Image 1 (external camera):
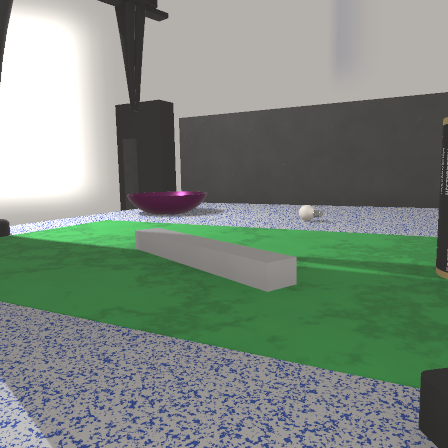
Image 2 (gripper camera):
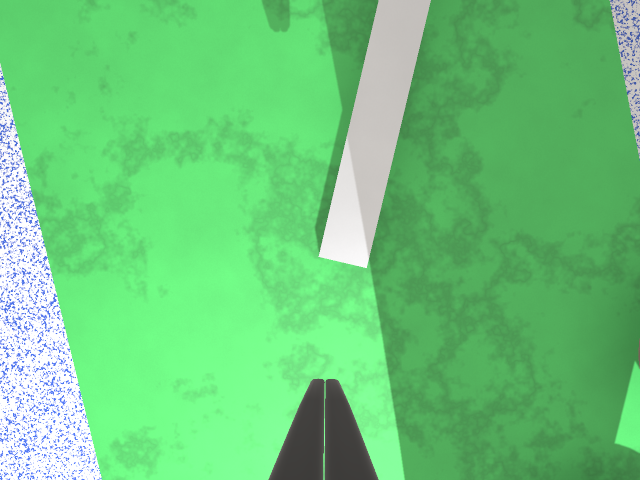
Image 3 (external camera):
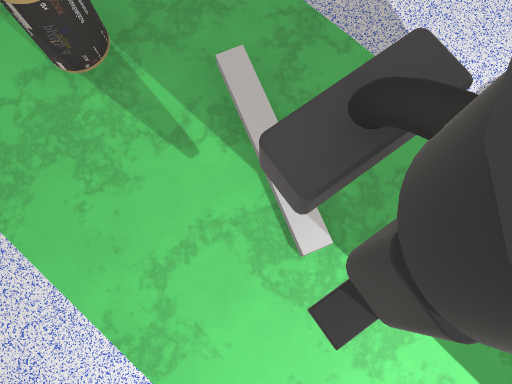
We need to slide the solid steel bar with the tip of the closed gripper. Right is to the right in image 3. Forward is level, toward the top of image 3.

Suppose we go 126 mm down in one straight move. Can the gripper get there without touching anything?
Yes
